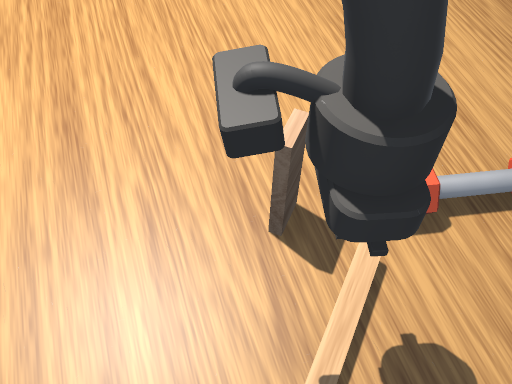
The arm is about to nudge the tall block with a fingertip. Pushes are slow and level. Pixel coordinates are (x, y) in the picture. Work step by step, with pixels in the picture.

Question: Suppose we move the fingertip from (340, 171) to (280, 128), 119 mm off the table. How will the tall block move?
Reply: Center of mass: (287, 176)
The push is 119 mm up, and the edge of the base is 8 mm past the center of mass.
Tipping takes table friction over about 0.1, and most tables have more.
Answer: It starts to tip over.
